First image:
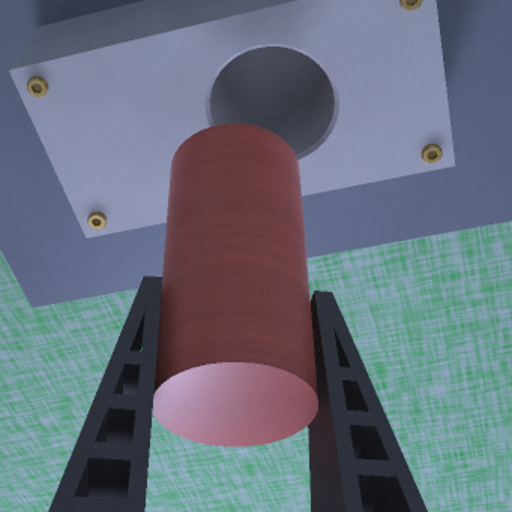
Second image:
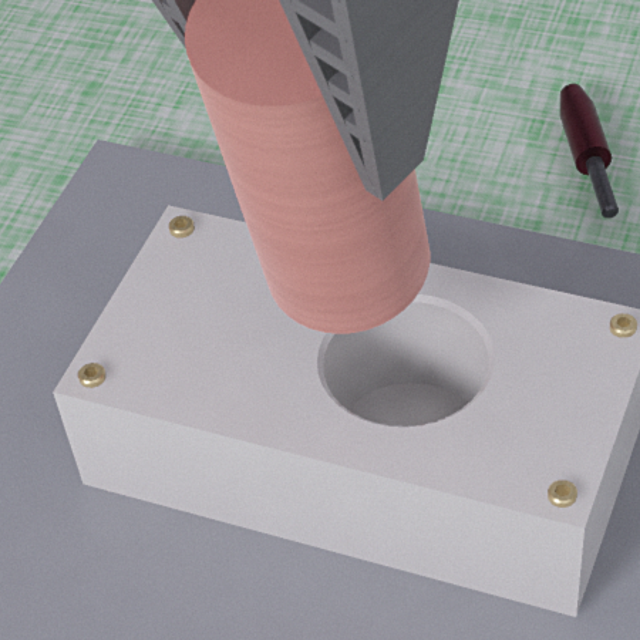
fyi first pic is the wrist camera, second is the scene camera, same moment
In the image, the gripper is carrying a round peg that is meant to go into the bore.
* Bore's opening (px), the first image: (271, 107)
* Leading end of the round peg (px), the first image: (234, 173)
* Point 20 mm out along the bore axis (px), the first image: (272, 147)
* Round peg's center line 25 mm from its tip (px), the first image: (235, 257)
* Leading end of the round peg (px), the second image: (347, 262)
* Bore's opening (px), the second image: (405, 358)
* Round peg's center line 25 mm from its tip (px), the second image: (324, 174)
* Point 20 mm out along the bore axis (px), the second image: (401, 282)
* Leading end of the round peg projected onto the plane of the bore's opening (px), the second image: (356, 355)
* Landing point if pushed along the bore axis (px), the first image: (238, 122)
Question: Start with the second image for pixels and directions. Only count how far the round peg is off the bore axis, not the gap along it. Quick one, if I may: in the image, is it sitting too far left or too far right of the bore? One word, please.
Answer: left
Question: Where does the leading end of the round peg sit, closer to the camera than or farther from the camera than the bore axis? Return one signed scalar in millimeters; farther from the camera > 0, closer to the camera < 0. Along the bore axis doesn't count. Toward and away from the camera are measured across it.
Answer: +1.6
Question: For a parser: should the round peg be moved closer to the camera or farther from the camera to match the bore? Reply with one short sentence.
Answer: It should be moved closer to the camera.
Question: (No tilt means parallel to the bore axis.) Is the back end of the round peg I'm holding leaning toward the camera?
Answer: Yes.
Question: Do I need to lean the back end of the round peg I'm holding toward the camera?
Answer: No.
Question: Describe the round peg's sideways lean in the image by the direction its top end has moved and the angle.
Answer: Left, 5°
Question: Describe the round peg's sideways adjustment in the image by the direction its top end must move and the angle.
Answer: Right, 5°
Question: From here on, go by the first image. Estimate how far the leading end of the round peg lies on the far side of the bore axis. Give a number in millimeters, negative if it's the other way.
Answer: +4.5
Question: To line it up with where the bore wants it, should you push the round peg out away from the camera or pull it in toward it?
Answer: Pull in
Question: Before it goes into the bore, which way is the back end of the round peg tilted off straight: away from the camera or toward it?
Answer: The back end is tilted 12° away from the camera.
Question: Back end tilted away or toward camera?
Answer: away
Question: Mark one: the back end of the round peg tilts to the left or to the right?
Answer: right
